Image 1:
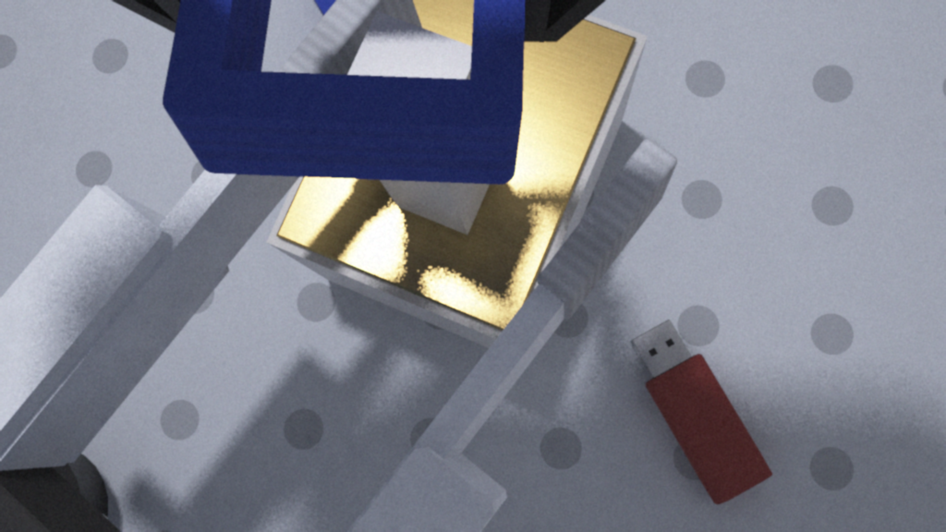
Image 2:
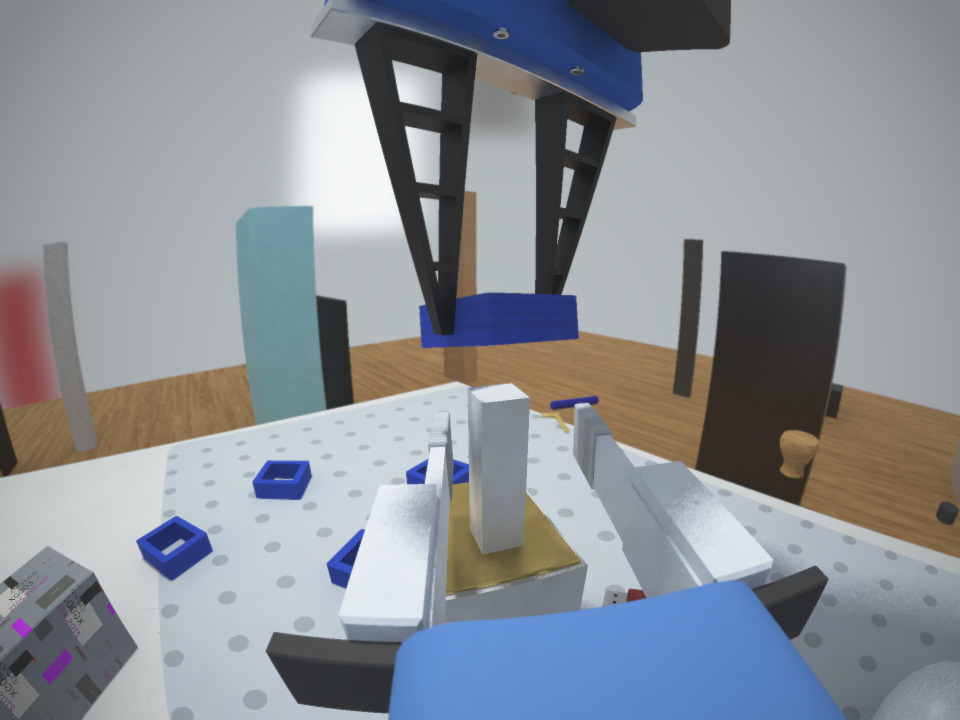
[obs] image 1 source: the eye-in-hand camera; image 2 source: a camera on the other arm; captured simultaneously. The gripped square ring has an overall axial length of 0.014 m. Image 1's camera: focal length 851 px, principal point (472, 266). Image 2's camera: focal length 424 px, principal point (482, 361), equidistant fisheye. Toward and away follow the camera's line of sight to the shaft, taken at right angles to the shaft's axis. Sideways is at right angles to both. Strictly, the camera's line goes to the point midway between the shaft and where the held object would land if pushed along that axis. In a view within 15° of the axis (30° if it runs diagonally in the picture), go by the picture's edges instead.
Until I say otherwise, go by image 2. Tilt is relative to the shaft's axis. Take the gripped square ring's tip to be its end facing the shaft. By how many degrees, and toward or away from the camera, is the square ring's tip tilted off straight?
10.7 degrees, toward the camera.
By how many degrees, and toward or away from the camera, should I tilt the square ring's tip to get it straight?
10.7 degrees, away from the camera.
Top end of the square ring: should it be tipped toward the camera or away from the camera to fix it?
toward
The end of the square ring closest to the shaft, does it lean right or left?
It leans right.
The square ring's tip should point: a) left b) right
a
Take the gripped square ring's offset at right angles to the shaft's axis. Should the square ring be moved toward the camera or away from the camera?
away from the camera
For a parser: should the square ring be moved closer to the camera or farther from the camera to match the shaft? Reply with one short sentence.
It should be moved farther from the camera.
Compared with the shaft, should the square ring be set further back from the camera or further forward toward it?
Further back
